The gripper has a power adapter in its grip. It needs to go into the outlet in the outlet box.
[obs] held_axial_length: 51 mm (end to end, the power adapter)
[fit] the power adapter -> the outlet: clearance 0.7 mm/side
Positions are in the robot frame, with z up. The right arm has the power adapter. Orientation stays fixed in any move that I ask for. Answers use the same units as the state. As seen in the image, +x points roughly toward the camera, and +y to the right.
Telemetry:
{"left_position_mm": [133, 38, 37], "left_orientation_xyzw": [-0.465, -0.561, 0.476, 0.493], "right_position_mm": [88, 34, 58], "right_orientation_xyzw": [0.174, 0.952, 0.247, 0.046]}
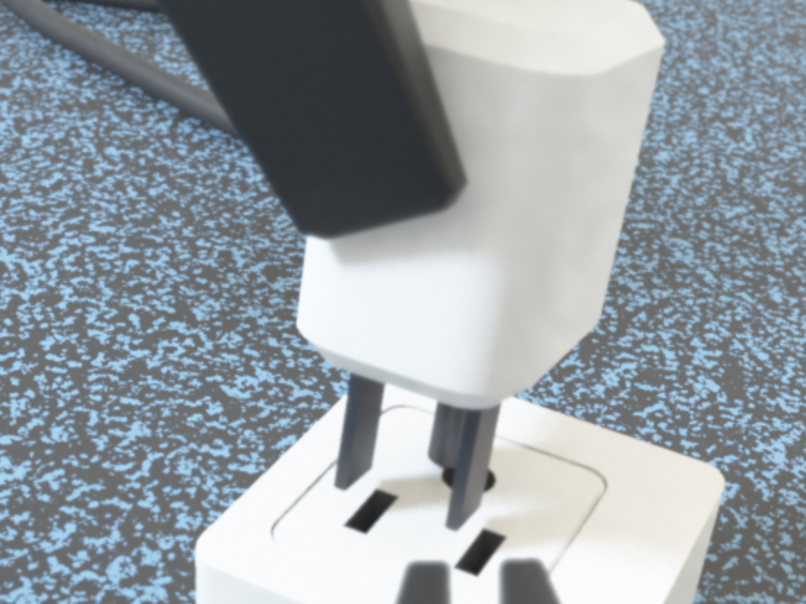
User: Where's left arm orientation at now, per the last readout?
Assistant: [-0.465, -0.561, 0.476, 0.493]

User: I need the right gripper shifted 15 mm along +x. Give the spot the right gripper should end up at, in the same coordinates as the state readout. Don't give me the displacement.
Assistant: [103, 34, 58]

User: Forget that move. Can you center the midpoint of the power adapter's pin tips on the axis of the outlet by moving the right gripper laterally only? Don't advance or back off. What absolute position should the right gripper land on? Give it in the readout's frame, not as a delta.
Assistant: [90, 36, 58]
